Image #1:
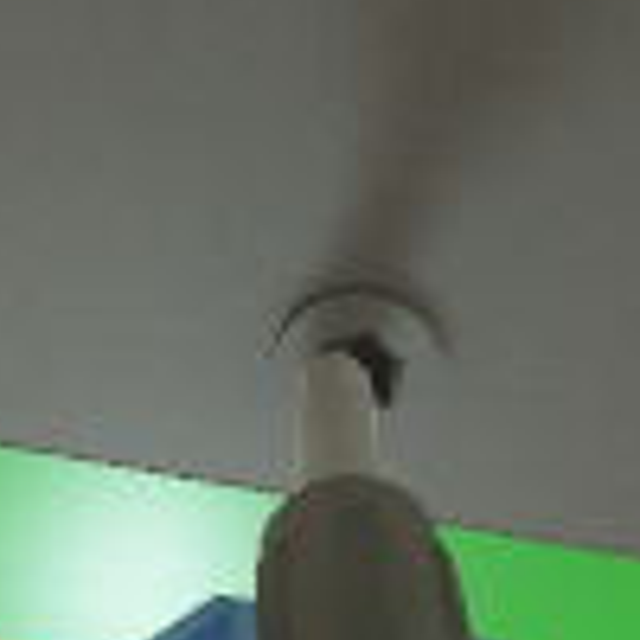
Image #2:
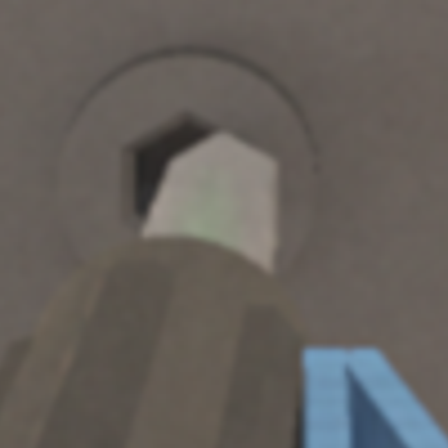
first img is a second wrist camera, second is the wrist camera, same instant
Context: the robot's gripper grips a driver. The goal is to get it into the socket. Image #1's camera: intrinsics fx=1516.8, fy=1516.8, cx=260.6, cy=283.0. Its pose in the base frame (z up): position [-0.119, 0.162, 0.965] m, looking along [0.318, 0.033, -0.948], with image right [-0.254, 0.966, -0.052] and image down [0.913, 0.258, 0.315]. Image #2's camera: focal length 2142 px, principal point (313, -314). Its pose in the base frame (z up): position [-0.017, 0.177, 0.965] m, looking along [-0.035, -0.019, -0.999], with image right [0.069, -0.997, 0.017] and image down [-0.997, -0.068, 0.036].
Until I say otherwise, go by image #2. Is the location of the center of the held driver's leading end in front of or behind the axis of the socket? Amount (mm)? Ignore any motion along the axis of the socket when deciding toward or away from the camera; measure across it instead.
1 mm in front

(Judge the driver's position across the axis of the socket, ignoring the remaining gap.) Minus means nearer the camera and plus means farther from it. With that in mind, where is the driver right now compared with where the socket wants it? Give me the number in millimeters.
-1 mm

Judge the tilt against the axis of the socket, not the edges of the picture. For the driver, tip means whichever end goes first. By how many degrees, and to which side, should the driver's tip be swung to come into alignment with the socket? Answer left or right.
3 degrees, left

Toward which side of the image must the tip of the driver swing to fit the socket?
Left
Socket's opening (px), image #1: (357, 376)
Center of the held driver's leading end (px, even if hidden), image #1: (332, 383)
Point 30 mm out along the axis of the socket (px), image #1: (360, 500)
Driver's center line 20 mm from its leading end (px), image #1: (340, 465)
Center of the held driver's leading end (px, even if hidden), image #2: (224, 188)
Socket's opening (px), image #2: (187, 185)
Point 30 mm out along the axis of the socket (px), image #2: (166, 322)
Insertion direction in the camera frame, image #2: [-0.02, -0.04, 1.00]
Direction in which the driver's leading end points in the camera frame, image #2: [0.03, -0.03, 1.00]
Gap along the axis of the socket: 3 mm
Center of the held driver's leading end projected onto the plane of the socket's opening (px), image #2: (224, 179)
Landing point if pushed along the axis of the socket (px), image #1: (332, 375)

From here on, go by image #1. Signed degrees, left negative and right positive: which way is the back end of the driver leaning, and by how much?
+3°

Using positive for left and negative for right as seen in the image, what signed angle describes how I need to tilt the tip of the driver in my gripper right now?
-3°
